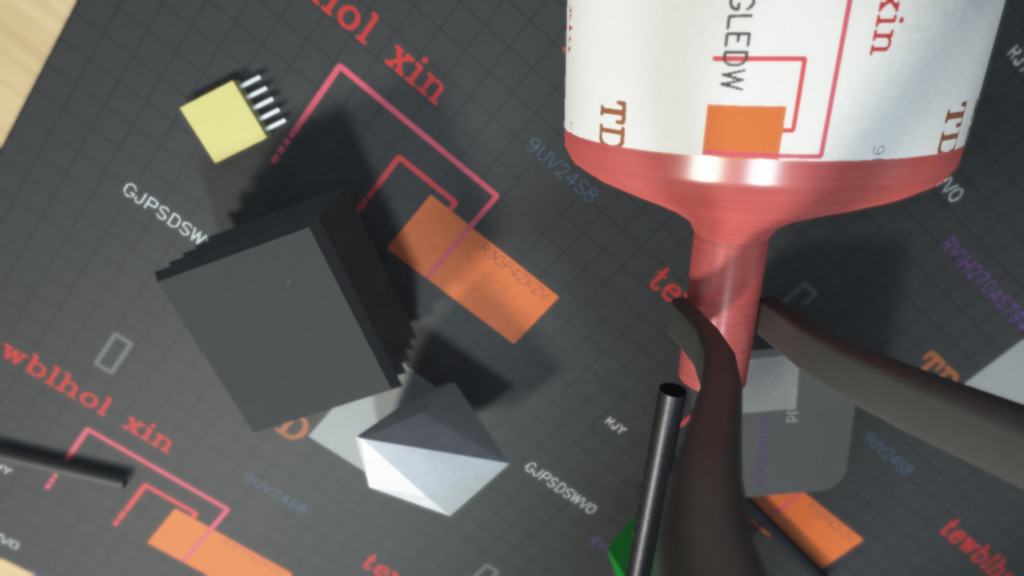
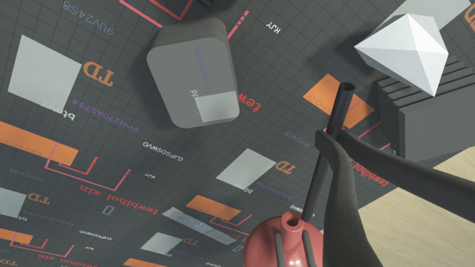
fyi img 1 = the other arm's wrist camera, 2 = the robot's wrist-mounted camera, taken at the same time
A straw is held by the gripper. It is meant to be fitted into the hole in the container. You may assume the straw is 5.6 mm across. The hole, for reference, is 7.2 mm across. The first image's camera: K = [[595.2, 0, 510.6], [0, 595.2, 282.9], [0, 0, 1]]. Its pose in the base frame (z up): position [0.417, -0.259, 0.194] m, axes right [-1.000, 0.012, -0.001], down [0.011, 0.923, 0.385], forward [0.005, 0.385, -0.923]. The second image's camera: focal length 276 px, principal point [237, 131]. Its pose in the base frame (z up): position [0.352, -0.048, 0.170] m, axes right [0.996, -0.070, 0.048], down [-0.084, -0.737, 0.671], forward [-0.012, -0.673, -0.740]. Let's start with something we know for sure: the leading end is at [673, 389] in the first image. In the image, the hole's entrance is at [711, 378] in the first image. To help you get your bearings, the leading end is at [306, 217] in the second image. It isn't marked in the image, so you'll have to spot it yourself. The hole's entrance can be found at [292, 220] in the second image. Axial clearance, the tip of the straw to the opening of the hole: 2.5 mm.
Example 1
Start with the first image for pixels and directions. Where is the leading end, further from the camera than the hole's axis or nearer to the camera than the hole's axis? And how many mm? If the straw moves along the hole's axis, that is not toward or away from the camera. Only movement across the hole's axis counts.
nearer, 3 mm

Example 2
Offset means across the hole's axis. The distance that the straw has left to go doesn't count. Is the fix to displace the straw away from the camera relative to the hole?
Yes

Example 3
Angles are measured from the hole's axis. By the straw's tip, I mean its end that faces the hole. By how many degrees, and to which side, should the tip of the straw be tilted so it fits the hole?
3.8° to the left

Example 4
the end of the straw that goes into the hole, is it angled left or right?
right
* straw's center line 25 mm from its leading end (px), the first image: [654, 486]
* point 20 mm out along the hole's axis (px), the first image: [700, 458]
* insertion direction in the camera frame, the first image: [-0.01, -0.92, -0.38]
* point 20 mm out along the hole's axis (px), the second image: [294, 201]
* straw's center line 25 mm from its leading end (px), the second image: [314, 191]
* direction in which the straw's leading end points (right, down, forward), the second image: [0.00, 0.74, 0.67]
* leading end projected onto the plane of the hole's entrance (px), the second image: [305, 219]
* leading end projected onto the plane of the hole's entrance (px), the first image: [674, 379]

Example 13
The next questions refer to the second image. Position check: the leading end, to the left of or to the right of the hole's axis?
right

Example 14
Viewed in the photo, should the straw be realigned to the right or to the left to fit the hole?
Left

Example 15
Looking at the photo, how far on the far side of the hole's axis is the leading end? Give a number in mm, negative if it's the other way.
2

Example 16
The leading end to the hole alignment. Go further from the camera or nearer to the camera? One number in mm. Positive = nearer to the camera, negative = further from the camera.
2
